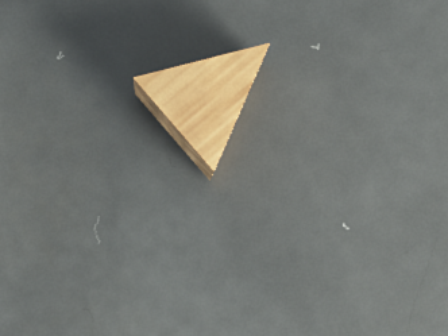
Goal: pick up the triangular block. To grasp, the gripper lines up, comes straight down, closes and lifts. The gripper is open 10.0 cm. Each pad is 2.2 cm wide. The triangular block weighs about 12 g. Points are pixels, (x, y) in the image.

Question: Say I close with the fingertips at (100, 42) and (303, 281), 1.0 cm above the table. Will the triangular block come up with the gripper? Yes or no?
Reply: Yes
